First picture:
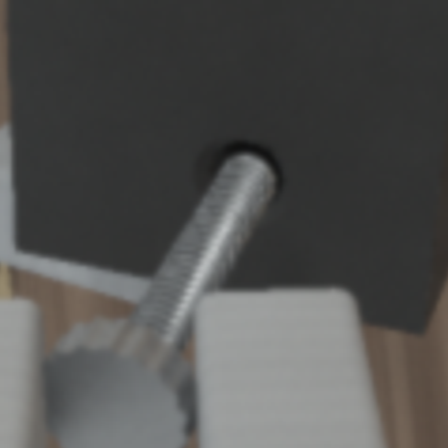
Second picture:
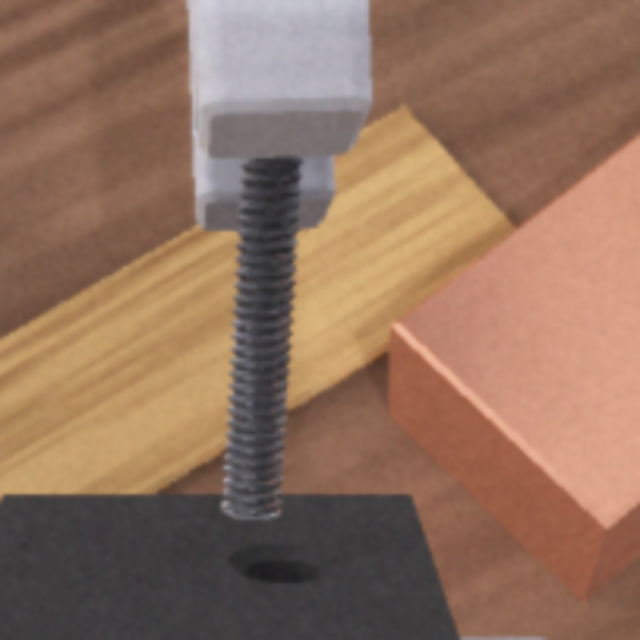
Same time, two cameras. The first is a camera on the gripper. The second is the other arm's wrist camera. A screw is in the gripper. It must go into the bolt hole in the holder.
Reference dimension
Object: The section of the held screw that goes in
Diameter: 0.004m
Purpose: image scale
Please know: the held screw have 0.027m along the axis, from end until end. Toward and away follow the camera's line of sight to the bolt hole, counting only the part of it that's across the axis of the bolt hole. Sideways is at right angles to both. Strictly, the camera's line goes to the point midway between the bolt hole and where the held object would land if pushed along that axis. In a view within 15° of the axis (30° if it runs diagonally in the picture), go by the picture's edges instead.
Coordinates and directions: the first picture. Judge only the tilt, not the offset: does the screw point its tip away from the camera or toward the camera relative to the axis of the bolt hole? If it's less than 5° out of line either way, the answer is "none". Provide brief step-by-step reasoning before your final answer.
Tip at (249, 178)
20 mm back along its center line: (149, 345)
If it were straight, that would be at (150, 331)
The difference has a component of 12.7 px away from the camera
At about 12.86 px/mm, that's 12.7 / 12.86 = 1.0 mm
Its back end leans asin(1.0 / 20) = 3° that way, so its tip points toward the camera
Final answer: none
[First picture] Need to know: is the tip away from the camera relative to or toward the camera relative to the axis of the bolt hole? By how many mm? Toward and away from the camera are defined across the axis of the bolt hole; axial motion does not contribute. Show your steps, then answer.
The first picture: tip at (249, 178), bolt hole at (242, 181)
The second picture: tip at (251, 512), bolt hole at (283, 562)
Let g be the gap along the axis, d the offset away from the first picture's camera, and s the offset to the right in the first picture
s ≈ 0.3 mm
In the first picture it looks -0.4 mm out along the axis: 0.55 g + 0.84 d = -0.4
In the second picture it looks 3.2 mm out along the axis: 0.93 g - 0.15 d + 0.32 s = 3.2
Solving: g = 2.9 mm, d = -2.4 mm
Final answer: 2.4 mm toward
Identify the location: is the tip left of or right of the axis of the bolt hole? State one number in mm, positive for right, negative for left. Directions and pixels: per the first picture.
0.3
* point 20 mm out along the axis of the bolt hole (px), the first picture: (145, 329)
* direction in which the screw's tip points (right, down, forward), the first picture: [0.35, -0.53, 0.77]
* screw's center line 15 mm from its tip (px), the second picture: (265, 283)
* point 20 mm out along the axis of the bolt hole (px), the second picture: (286, 253)
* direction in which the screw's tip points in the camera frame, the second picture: [-0.05, 0.93, 0.37]
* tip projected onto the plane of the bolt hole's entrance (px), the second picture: (251, 554)
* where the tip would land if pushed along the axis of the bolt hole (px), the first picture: (261, 159)
